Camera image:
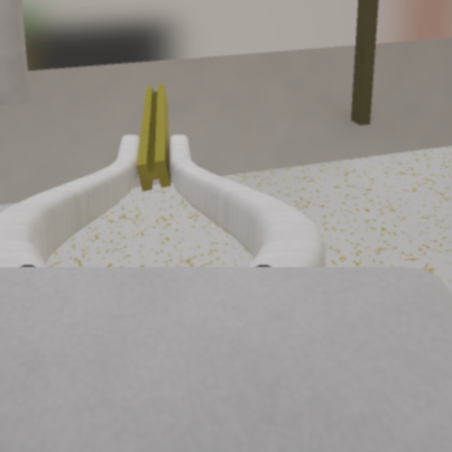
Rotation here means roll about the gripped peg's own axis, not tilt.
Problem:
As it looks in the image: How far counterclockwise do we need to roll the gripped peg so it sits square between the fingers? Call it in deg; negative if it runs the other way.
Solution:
-11.9
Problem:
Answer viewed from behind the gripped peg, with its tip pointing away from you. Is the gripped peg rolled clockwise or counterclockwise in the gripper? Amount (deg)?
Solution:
counterclockwise, 11.9°
